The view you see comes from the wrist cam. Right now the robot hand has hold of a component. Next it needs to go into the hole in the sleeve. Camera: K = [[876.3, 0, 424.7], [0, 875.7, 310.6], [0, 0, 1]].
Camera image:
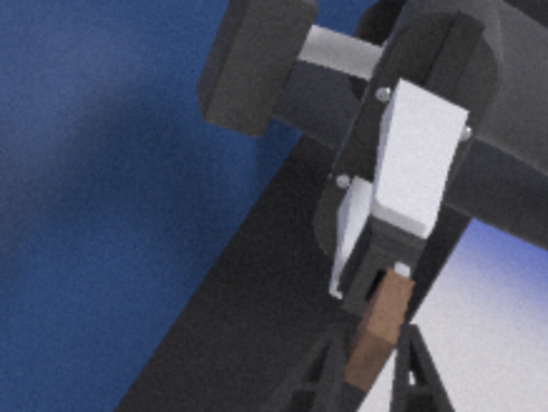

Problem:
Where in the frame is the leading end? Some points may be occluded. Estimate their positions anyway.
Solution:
(394, 281)
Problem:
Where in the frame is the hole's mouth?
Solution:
(377, 287)
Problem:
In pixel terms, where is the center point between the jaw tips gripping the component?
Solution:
(374, 336)
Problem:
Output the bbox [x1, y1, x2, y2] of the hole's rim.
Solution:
[363, 267, 392, 306]
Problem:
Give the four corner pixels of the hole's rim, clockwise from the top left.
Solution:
(379, 267), (392, 273), (376, 306), (363, 300)
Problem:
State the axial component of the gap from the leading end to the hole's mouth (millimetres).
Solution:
24 mm
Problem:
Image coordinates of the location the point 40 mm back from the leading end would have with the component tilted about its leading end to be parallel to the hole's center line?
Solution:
(384, 371)
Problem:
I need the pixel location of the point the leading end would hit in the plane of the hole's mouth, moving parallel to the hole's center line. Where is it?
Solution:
(398, 242)
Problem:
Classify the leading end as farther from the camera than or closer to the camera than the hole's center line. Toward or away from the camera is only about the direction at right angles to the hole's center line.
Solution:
closer
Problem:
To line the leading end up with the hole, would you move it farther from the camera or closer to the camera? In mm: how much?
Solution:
farther, 12 mm
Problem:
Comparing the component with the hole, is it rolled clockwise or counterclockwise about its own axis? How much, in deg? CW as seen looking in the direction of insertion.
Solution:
clockwise, 3 degrees
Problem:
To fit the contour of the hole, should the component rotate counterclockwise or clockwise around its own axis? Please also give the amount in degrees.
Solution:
counterclockwise, 3 degrees
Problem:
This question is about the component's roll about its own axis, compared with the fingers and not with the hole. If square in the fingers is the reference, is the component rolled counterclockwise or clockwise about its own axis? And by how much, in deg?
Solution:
clockwise, 29 degrees
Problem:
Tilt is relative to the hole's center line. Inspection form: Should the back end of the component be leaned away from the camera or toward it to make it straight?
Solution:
The back end should be leaned 2° away from the camera.
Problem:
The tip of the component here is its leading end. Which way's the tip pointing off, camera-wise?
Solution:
Away from the camera.
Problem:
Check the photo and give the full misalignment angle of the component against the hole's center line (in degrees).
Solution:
5 degrees
